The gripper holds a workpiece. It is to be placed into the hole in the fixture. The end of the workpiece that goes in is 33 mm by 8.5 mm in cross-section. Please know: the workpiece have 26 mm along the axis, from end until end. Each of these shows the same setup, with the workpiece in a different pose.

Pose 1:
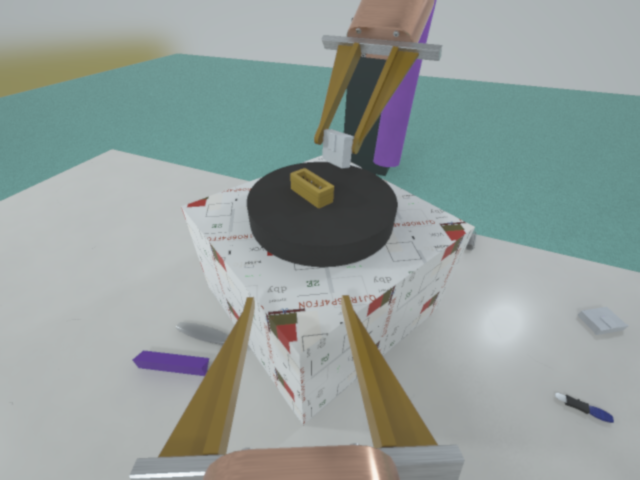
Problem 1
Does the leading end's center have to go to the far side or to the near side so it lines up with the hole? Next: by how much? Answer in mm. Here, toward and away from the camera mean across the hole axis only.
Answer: near side, 19 mm
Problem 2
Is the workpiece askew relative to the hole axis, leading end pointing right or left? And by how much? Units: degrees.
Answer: left, 1°
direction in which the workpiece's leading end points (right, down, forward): [-0.03, 0.87, 0.50]
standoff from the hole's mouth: 7 mm

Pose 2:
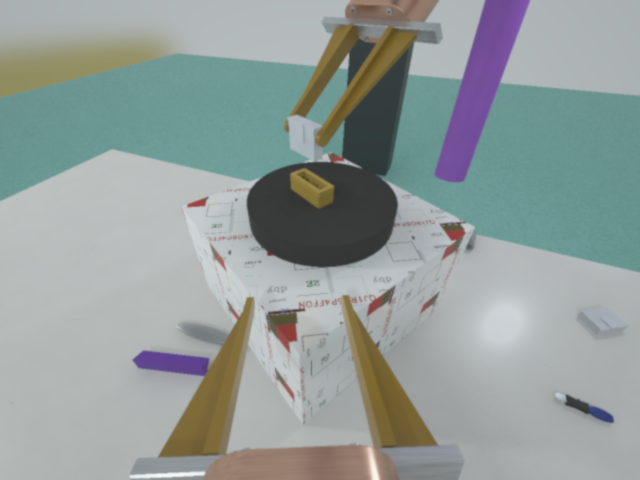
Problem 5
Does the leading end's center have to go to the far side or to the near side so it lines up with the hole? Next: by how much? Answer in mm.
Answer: near side, 1 mm
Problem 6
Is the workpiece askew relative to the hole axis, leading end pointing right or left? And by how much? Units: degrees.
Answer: right, 1°
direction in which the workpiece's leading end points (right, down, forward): [0.02, 0.77, 0.64]
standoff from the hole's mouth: 24 mm

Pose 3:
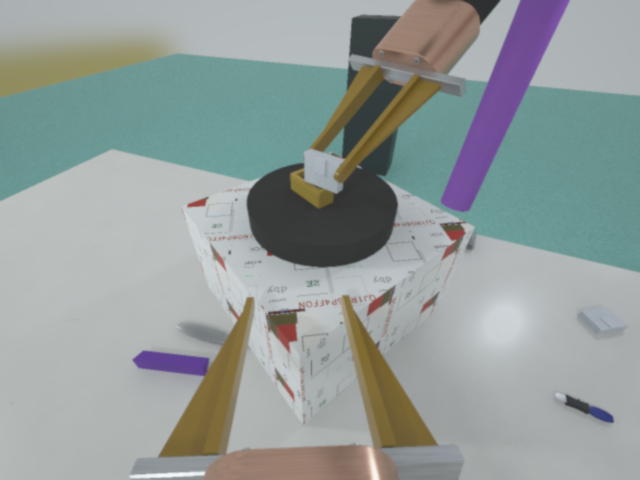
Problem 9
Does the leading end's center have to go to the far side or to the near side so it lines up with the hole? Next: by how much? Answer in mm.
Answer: far side, 11 mm
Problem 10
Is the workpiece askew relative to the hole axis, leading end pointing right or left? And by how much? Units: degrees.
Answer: left, 1°
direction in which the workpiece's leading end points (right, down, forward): [-0.02, 0.78, 0.63]
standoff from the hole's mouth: 1 mm

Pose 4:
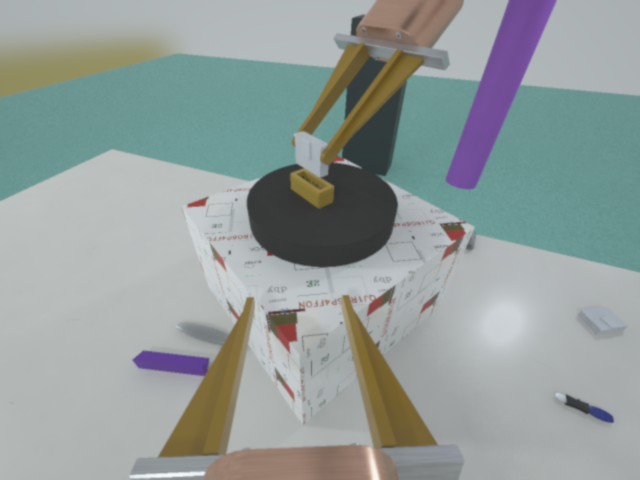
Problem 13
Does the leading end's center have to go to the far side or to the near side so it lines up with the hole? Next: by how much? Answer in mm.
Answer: 0 mm
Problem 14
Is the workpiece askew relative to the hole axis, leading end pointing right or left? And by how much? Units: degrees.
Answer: 0°
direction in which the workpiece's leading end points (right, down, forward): [0.00, 0.76, 0.66]
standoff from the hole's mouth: 11 mm

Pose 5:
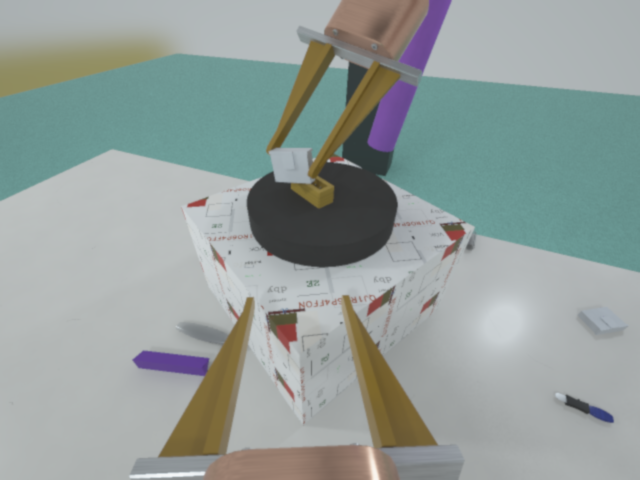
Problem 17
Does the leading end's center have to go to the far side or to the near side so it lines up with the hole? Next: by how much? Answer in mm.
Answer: far side, 10 mm
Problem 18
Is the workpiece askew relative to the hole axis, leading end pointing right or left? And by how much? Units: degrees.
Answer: right, 7°
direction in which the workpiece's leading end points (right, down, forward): [0.13, 0.84, 0.52]
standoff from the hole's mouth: 5 mm

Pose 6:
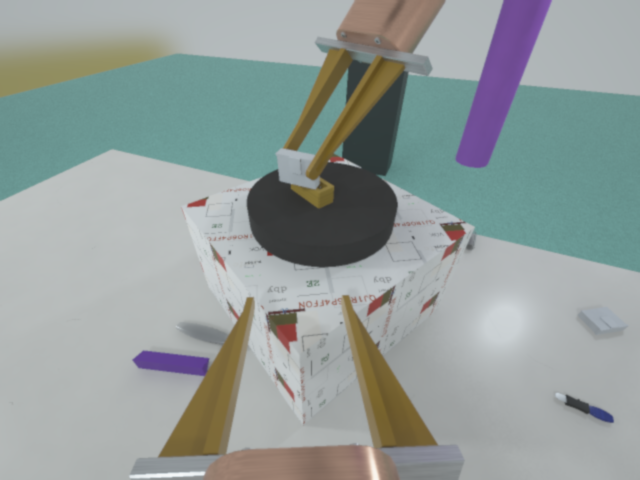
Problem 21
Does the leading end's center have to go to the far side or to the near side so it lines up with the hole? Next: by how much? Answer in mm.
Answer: far side, 8 mm
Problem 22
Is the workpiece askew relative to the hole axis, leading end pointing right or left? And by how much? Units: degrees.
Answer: right, 2°
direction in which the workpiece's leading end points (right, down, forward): [0.03, 0.72, 0.69]
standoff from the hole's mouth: 2 mm

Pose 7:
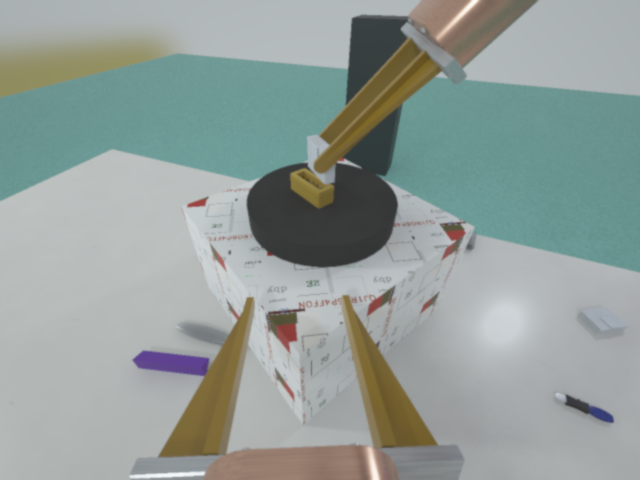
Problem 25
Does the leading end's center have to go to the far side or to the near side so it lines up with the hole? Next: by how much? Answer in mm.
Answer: far side, 10 mm
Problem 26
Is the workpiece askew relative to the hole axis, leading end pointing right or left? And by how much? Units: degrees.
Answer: 0°
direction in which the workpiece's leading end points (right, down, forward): [0.00, 0.76, 0.66]
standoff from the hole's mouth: 11 mm

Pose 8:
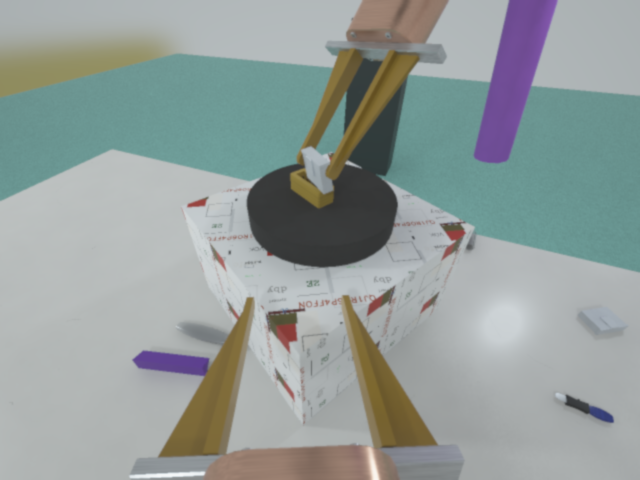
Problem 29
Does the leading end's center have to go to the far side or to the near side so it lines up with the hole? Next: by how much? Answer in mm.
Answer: far side, 9 mm
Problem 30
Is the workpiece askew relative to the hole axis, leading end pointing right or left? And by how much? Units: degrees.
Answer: right, 10°
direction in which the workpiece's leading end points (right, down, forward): [0.18, 0.73, 0.66]
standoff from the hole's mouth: 2 mm
